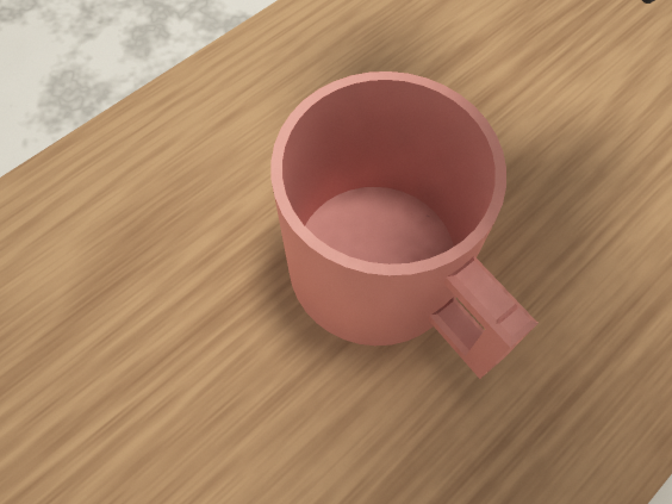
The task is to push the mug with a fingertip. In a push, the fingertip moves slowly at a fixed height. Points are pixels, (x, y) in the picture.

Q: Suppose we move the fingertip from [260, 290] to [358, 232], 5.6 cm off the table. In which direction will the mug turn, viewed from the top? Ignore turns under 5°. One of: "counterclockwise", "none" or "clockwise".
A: none
